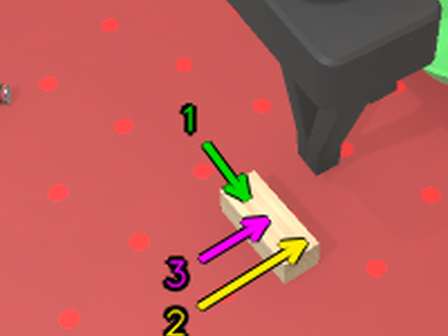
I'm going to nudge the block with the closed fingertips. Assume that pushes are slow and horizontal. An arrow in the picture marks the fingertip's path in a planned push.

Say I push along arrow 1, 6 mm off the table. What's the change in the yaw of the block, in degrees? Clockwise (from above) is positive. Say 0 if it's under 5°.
0
